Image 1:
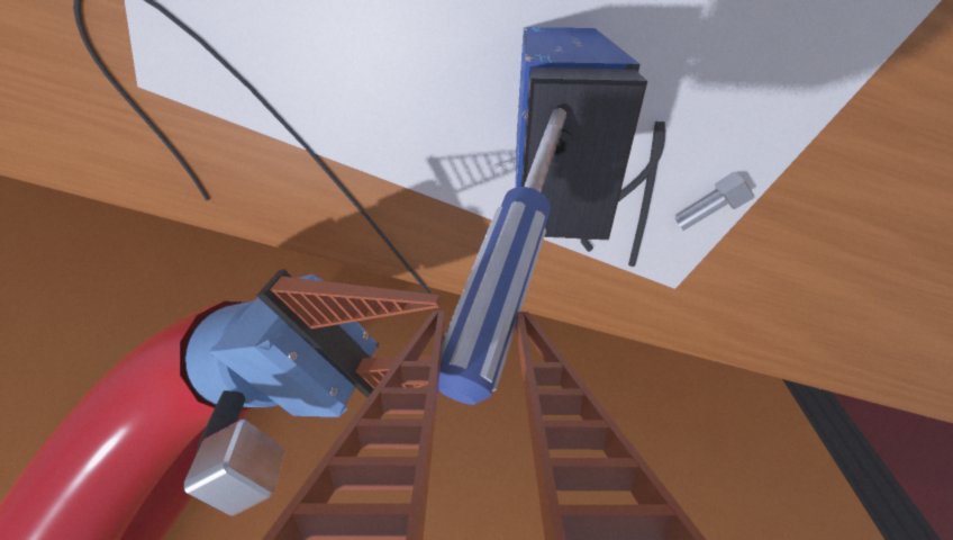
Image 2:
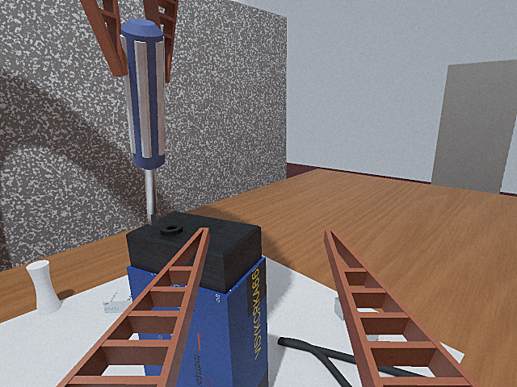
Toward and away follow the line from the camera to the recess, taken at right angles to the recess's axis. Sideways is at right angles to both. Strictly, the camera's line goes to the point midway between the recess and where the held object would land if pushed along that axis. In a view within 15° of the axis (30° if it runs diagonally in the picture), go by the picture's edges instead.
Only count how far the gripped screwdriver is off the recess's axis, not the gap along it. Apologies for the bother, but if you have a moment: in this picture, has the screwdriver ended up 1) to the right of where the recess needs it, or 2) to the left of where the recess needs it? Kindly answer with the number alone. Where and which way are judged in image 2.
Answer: 2
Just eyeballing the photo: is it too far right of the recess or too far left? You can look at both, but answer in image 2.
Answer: It's too far left.
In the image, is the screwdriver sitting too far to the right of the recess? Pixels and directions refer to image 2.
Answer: No
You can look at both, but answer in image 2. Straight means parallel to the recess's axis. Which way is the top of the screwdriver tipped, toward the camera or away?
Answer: toward
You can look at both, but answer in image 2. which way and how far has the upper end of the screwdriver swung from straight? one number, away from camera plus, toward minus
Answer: -25°
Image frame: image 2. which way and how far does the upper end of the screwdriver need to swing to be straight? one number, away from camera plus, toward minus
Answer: +25°
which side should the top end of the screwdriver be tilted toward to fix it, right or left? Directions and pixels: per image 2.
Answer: left
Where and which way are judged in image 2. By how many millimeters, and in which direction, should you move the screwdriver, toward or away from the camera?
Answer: 8.8 mm toward the camera
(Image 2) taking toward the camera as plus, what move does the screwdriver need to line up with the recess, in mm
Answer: +8.8 mm
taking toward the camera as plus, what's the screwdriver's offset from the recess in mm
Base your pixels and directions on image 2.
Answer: -8.8 mm
